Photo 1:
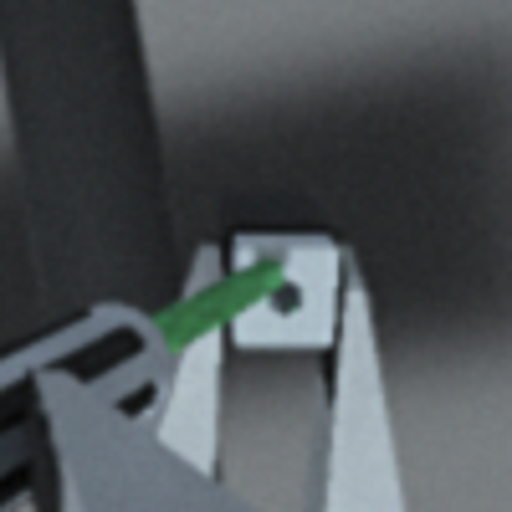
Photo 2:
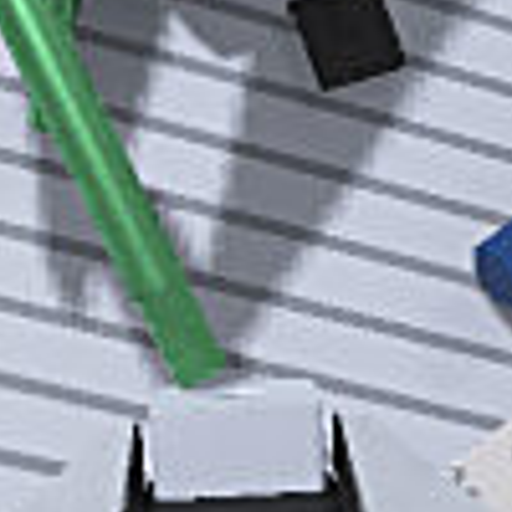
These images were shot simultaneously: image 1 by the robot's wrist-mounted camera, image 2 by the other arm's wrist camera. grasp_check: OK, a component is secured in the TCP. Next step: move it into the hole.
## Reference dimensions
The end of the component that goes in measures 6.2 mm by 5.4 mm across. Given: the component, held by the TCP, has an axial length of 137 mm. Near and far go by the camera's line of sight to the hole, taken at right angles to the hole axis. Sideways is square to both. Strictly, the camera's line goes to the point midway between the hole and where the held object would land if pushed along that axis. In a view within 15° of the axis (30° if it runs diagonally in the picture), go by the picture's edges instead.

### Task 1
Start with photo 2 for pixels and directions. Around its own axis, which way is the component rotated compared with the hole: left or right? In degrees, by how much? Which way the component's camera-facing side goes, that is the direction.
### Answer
Can't tell exactly from this view: somewhere between 3° left and 32° right. A closer look or another angle would help.
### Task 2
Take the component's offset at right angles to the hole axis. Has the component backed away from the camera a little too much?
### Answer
Yes
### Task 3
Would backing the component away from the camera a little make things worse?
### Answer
Yes
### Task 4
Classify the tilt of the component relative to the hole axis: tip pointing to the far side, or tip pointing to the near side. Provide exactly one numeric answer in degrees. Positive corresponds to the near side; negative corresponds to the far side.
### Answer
+6
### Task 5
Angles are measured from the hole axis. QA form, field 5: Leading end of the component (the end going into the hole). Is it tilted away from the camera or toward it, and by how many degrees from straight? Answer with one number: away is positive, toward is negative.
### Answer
-6°
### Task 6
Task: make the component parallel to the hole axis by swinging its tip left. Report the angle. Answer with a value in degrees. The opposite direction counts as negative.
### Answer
+23
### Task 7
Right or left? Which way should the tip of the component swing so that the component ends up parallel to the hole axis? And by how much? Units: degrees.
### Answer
23° left
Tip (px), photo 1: x=269, y=274
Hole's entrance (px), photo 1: x=286, y=297
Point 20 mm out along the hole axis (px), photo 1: x=301, y=334
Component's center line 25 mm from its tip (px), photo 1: x=221, y=301
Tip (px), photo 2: x=204, y=378
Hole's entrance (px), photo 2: x=235, y=394
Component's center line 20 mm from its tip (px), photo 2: x=118, y=204
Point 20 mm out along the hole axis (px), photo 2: x=224, y=195
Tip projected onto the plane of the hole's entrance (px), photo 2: x=204, y=389
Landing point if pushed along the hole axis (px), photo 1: x=268, y=272
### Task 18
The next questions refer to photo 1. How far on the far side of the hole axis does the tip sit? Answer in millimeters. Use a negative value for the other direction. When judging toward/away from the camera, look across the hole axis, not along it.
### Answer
-5
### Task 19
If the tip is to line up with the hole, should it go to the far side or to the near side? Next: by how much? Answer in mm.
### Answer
5 mm to the far side
